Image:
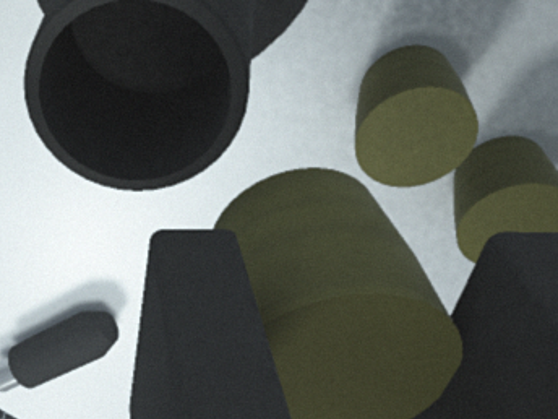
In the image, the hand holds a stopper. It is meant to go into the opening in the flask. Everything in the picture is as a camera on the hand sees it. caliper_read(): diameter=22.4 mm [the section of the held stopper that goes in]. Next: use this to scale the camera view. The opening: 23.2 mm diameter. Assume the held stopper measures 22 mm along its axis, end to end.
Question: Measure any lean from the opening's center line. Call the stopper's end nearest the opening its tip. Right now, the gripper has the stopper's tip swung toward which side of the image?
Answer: Left
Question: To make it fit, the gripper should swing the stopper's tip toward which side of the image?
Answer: Right
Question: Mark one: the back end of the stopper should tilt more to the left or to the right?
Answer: left
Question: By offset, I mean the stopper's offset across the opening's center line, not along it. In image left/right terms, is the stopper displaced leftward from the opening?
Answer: No
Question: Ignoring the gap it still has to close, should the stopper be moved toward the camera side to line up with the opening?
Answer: Yes
